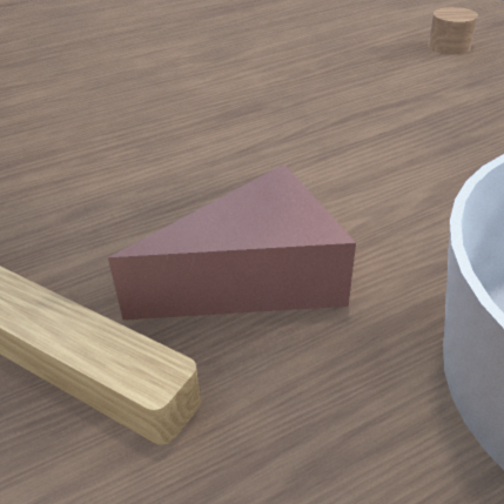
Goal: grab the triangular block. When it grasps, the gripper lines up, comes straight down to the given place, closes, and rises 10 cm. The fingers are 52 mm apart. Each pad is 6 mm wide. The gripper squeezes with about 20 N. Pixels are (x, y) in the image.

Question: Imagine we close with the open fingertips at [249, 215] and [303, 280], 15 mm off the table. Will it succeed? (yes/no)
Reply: no
